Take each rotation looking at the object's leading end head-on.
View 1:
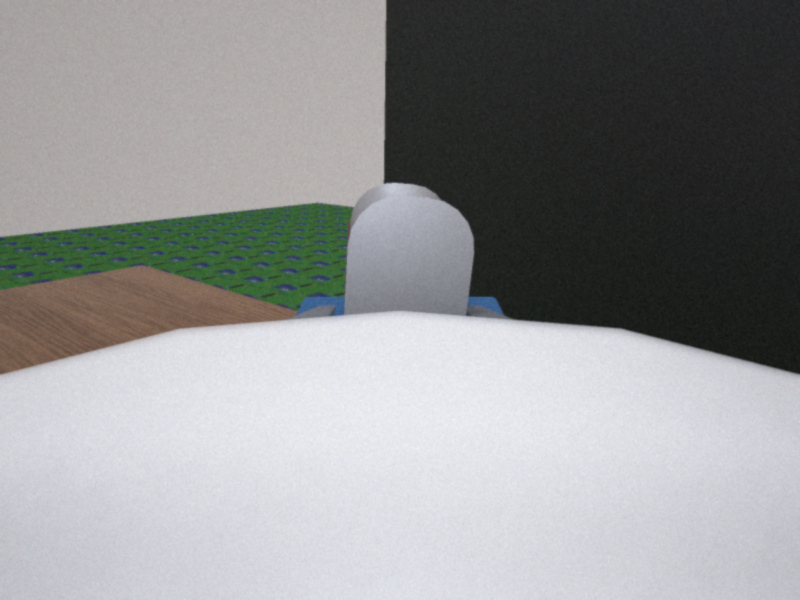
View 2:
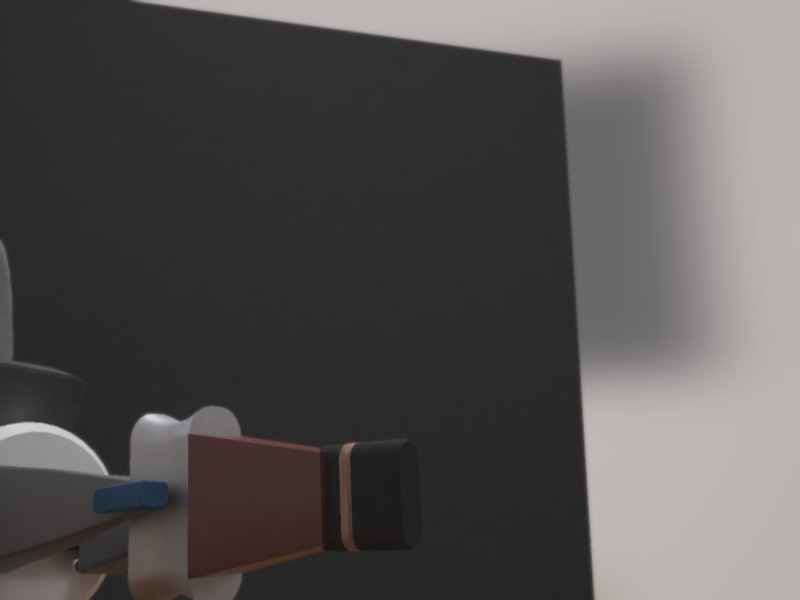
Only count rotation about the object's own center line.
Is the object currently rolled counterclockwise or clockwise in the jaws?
Counterclockwise
